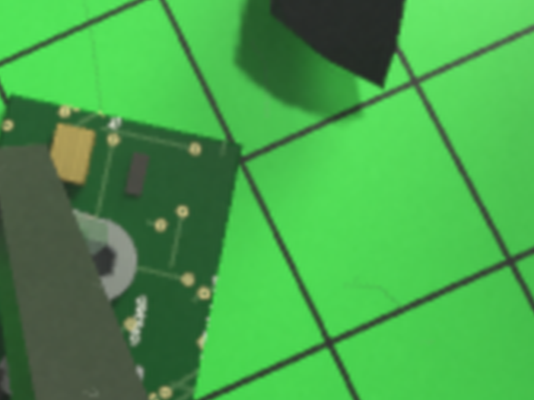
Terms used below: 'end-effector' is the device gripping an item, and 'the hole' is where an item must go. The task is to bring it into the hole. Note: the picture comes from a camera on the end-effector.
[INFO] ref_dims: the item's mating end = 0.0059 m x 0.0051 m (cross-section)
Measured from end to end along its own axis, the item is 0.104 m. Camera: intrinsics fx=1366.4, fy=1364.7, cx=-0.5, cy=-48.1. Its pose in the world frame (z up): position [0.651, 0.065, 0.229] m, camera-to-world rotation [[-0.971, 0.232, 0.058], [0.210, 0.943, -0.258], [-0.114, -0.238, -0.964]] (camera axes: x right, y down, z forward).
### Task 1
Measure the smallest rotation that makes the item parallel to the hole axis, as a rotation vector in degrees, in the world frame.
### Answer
[-6, -16, 0]

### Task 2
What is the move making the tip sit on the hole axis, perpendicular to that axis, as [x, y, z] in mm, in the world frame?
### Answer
[0.6, 3.4, 0.0]

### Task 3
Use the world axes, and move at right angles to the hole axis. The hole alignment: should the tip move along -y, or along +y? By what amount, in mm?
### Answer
+y, 3.4 mm

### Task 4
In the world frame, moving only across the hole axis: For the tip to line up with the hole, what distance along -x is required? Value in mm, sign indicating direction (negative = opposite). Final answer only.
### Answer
-0.6

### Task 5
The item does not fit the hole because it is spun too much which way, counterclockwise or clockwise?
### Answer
counterclockwise

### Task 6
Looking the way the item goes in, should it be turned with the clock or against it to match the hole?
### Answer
With it

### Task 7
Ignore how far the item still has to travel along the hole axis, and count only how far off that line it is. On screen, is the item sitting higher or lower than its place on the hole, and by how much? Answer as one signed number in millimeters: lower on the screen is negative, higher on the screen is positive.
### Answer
+3.5 mm

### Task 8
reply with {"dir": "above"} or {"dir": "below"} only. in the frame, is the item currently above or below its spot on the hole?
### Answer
{"dir": "above"}

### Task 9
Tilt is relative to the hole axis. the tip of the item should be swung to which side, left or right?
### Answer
left

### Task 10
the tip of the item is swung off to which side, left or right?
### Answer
right
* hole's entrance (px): (95,259)
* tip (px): (92,235)
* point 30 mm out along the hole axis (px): (84,254)
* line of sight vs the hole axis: 3°
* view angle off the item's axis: 20°
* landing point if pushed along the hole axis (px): (94,236)
